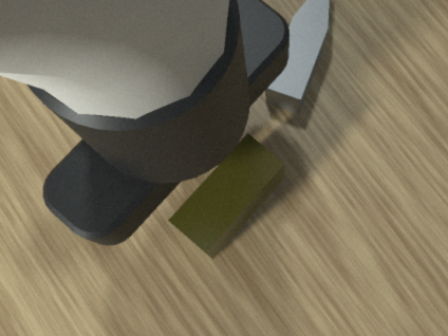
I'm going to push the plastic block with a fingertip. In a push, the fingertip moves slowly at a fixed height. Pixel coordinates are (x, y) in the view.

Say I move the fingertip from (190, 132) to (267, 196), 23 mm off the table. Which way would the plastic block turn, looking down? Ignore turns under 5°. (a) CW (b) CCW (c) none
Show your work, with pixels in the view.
In the view, it goes mostly right.
The center of mass is at (229, 198).
The push's line passes above the center of mass.
Pushing right, above the center of mass, turns it clockwise.
Answer: a
